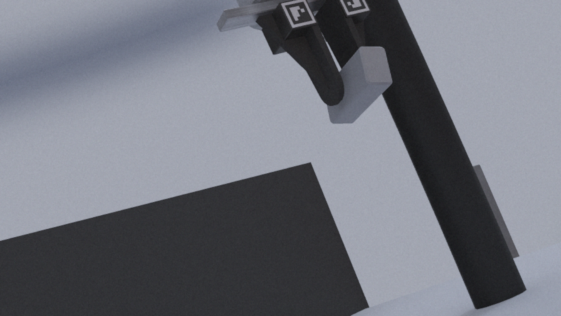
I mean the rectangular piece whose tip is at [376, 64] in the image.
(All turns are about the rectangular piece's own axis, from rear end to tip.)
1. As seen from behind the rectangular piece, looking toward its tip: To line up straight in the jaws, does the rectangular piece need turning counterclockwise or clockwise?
Clockwise
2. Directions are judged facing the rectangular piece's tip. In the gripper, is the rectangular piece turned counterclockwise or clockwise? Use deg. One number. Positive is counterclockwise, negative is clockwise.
-15
